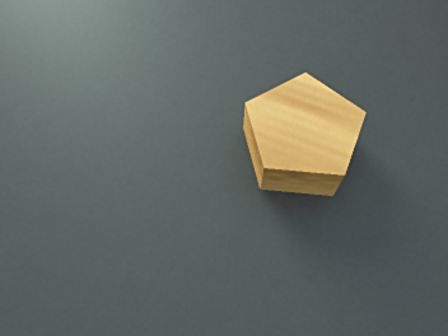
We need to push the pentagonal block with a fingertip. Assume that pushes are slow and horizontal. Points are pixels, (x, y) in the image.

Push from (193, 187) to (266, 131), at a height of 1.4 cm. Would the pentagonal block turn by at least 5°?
Yes.
